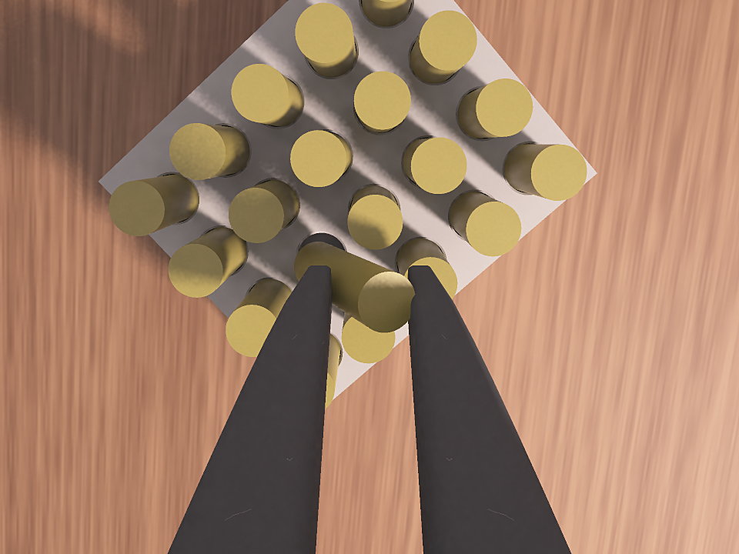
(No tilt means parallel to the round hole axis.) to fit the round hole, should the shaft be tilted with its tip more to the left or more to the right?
right
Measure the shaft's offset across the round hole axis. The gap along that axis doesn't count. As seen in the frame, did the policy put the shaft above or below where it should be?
Below
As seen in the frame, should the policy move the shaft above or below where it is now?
Above
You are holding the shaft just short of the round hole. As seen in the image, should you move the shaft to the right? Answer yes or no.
Yes
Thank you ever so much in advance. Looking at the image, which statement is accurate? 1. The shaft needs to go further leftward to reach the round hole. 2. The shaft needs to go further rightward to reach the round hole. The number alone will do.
2
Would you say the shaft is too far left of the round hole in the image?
Yes
